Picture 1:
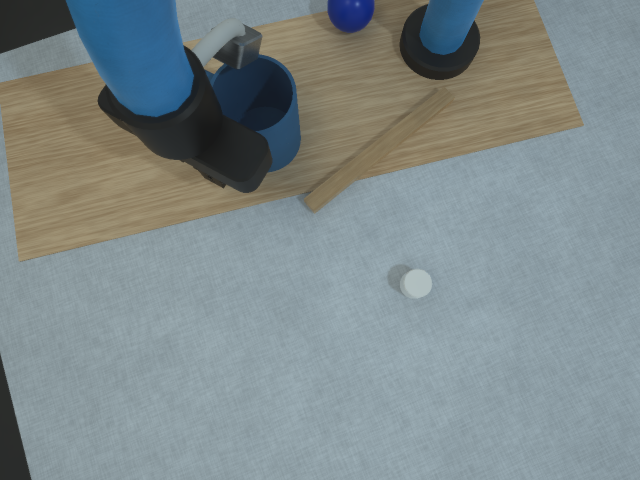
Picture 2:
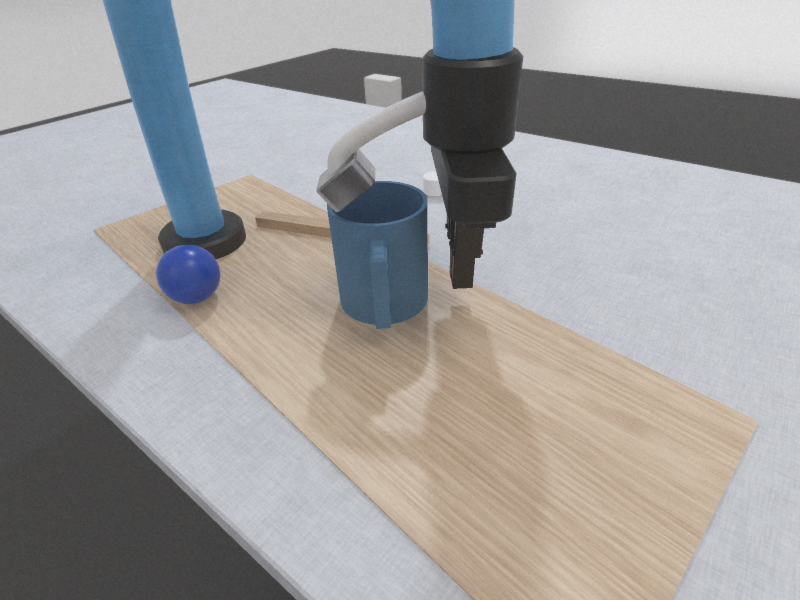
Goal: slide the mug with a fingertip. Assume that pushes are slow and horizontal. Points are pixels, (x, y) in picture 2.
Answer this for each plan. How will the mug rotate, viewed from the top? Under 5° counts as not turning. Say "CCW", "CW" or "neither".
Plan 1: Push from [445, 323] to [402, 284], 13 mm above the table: CCW
